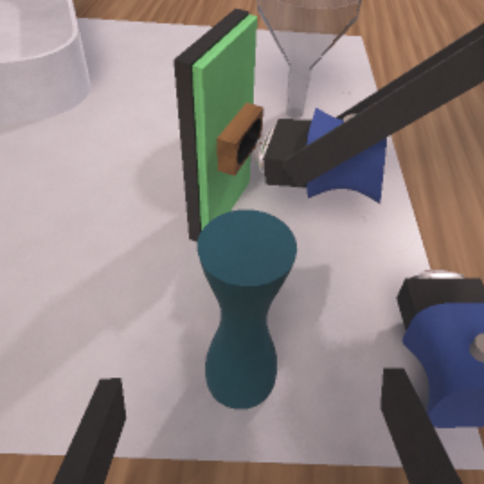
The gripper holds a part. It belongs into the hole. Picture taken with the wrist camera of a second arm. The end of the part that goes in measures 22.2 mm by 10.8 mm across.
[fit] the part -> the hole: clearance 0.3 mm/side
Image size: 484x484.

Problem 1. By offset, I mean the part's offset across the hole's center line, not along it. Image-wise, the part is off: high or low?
Low
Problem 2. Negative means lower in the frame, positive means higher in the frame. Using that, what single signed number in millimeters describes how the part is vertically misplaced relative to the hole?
-2.4 mm
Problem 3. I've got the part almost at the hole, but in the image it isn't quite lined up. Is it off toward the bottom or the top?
bottom
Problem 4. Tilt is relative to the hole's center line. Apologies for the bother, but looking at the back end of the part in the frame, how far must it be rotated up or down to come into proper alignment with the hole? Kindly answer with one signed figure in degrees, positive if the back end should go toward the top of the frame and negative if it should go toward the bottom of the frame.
-13°
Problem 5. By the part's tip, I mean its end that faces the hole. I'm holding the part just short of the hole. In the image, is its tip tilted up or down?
Down
